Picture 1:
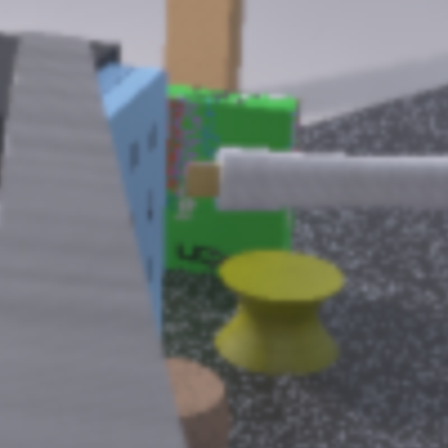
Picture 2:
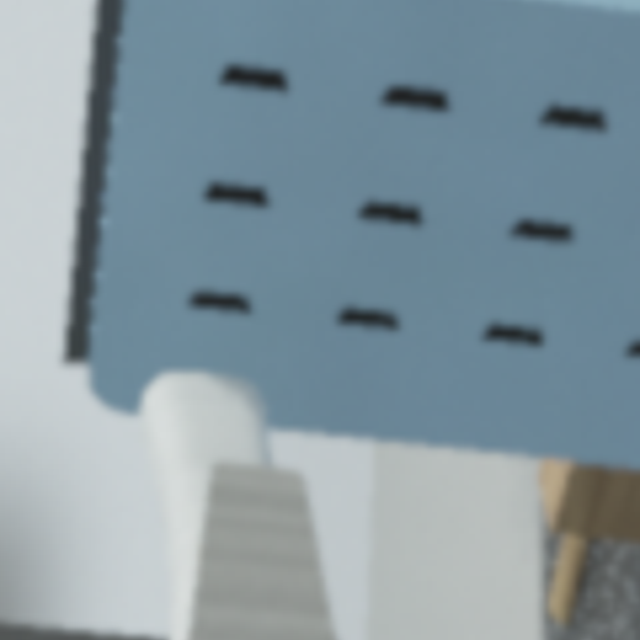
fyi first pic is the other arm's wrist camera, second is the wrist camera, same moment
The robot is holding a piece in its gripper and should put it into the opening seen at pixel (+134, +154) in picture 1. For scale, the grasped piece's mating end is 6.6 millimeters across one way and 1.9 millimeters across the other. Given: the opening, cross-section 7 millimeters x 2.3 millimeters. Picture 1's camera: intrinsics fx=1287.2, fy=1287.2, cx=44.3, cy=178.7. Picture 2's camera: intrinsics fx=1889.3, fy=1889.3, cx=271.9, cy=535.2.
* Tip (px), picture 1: (186, 178)
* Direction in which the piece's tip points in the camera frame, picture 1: [-1.00, -0.02, -0.02]
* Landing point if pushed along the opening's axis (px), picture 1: (111, 169)
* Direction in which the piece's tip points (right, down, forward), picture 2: [-0.09, -0.34, 0.94]
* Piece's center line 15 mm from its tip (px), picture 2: (208, 447)
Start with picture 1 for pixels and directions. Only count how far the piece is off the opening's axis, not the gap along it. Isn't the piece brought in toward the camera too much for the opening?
Yes
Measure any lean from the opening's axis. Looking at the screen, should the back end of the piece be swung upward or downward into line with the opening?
downward
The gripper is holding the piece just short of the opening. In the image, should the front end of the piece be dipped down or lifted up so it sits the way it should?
up
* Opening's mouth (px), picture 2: (236, 194)
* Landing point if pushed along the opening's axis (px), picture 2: (200, 316)
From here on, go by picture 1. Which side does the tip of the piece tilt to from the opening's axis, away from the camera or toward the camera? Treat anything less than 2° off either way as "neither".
Toward
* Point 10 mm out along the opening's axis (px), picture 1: (181, 160)
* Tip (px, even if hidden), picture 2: (199, 402)
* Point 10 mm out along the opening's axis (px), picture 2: (237, 248)
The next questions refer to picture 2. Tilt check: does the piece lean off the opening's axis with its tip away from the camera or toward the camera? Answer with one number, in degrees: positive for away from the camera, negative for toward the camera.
21
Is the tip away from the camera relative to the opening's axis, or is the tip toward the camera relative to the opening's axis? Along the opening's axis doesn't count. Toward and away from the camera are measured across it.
Away
